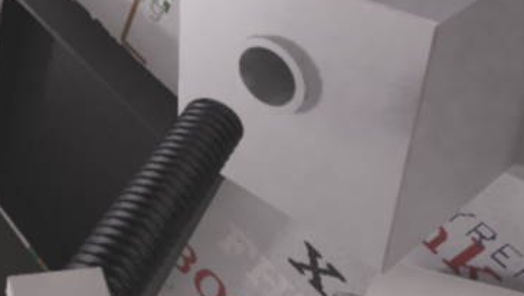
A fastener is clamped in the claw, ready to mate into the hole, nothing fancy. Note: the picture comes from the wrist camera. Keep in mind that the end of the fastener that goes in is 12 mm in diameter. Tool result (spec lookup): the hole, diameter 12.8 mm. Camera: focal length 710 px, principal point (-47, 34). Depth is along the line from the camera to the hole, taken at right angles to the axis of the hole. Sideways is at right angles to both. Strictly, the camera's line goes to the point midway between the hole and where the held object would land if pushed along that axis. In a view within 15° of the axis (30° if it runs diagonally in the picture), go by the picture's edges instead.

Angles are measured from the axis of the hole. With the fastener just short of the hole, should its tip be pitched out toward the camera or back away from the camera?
Out toward the camera
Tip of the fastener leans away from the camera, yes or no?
Yes
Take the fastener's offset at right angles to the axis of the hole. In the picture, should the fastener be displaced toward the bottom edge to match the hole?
No
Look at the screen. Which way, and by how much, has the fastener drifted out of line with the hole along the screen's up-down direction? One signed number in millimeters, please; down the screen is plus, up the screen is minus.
+2.2 mm
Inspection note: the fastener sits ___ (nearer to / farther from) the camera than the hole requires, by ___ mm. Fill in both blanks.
Farther from, 5.0 mm
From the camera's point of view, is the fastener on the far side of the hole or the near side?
The far side
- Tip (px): (214, 121)
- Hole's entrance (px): (266, 76)
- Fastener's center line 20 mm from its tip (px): (167, 188)
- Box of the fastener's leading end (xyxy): [185, 96, 244, 145]
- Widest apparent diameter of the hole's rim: 68 px
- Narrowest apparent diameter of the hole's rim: 47 px
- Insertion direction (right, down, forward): [0.84, -0.37, 0.40]
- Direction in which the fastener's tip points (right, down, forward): [0.62, -0.52, 0.58]
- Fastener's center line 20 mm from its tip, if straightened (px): (138, 167)
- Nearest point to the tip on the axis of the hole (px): (222, 102)
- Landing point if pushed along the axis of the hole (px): (257, 95)
